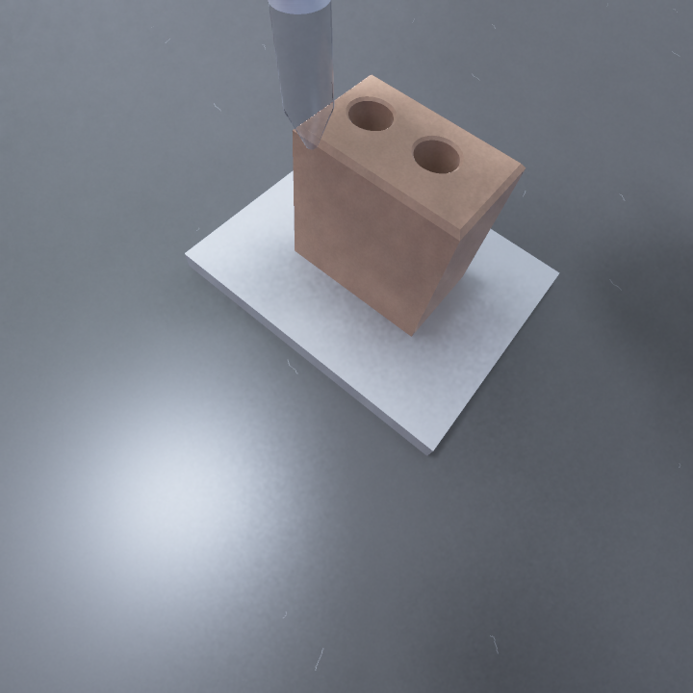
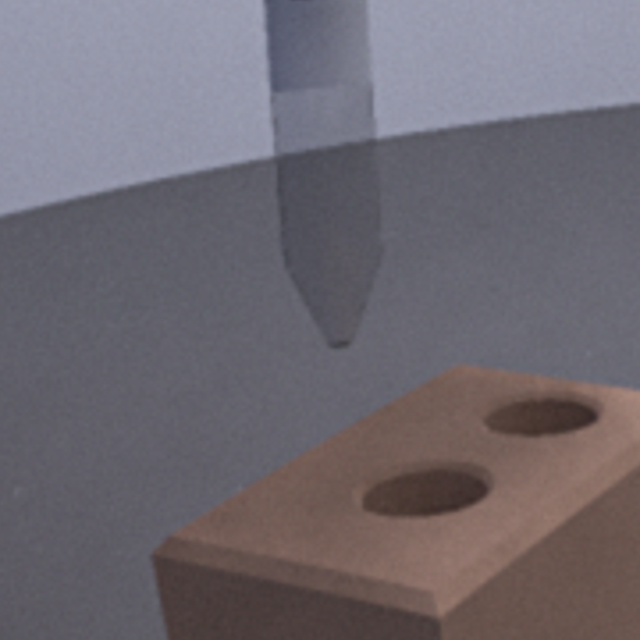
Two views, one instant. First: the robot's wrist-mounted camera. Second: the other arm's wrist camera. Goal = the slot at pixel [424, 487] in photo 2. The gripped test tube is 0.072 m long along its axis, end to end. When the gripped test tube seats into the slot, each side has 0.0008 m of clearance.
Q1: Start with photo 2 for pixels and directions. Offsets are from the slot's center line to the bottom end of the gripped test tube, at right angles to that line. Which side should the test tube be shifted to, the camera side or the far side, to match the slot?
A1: The camera side, 38 mm.
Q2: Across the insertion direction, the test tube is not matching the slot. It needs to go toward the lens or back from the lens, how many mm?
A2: Toward the lens, 38 mm.
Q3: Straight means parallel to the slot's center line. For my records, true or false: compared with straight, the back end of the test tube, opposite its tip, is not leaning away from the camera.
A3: False
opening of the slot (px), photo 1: (437, 154)
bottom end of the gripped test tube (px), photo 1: (311, 145)
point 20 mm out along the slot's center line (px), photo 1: (459, 91)
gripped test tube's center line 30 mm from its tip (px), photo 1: (301, 26)
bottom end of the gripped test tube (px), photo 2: (340, 344)
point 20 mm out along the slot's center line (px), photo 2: (410, 323)
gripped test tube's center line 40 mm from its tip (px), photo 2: (319, 51)
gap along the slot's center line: 6 mm
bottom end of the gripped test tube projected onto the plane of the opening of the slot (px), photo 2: (345, 386)
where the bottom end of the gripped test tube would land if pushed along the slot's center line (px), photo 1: (311, 163)
